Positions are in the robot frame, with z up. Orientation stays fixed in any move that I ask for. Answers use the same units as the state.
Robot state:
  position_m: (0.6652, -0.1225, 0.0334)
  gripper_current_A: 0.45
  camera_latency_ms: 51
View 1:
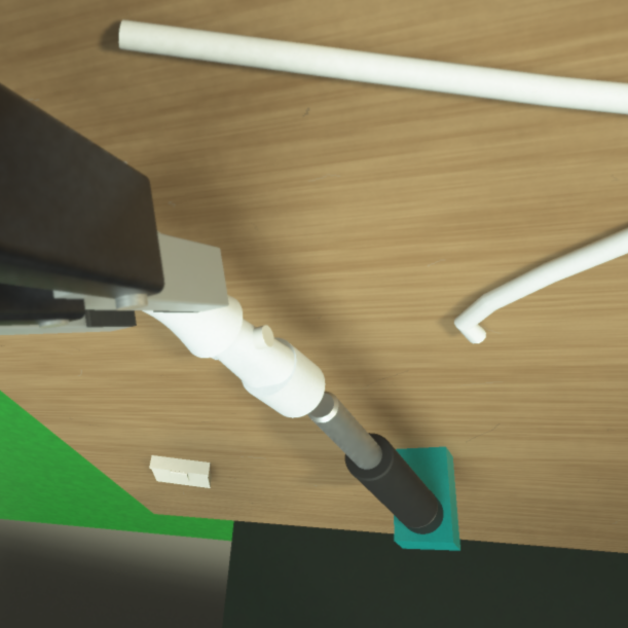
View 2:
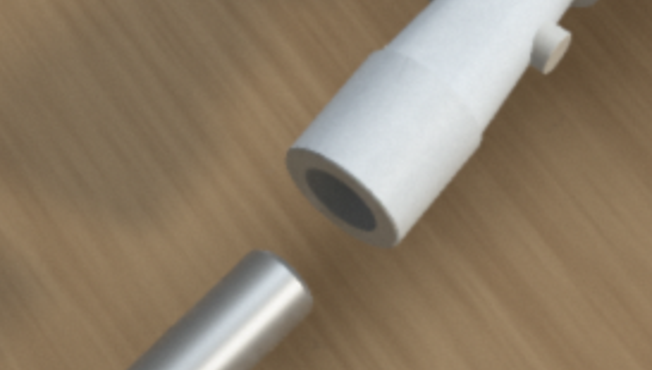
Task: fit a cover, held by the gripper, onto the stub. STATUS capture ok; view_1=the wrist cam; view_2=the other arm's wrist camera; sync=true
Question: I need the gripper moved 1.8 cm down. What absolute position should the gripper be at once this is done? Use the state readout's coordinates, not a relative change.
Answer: (0.6652, -0.1225, 0.0154)

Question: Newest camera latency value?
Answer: 51 ms
